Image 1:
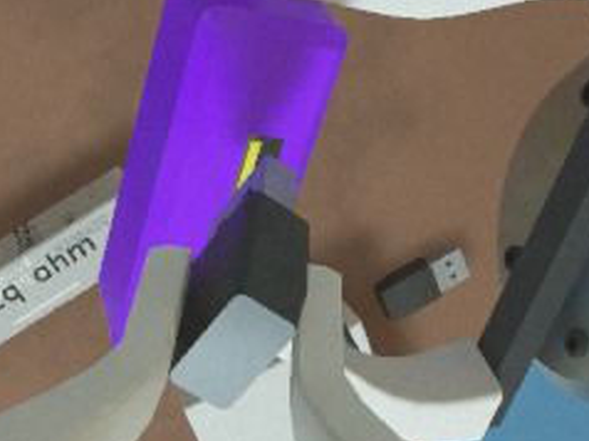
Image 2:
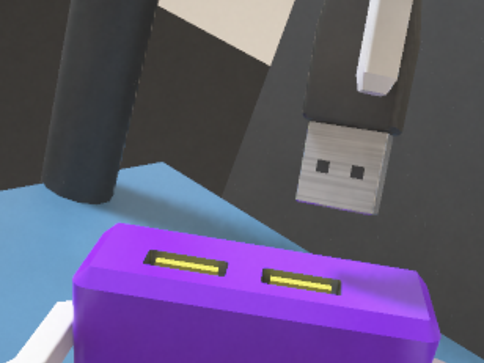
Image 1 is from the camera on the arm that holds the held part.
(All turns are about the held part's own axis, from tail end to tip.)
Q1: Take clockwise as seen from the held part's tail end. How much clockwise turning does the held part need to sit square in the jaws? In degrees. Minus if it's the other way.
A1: -28
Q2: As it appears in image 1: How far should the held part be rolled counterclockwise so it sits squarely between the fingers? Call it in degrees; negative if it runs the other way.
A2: 28
